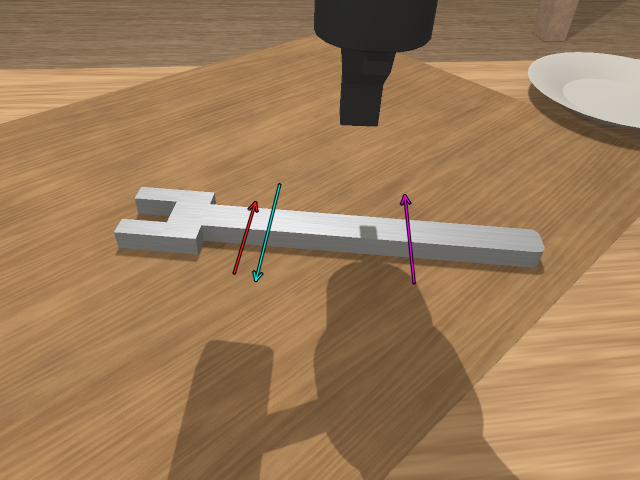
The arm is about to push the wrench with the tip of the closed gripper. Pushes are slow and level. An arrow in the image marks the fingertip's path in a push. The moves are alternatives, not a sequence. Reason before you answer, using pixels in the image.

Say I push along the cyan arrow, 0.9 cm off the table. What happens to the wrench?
Center of mass: (312, 230)
Path: (279, 184) to (255, 280)
Looking along the push, its line passes 2.9 cm right of the center of mass.
Pushing on the right turns it counterclockwise.
Answer: It slides, and turns counterclockwise by about 25° (seen from above).

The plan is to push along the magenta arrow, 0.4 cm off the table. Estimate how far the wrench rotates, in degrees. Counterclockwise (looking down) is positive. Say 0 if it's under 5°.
Center of mass: (312, 230)
Path: (414, 282) to (404, 195)
Looking along the push, its line passes 6.6 cm right of the center of mass.
Pushing on the right turns it counterclockwise.
Answer: 29
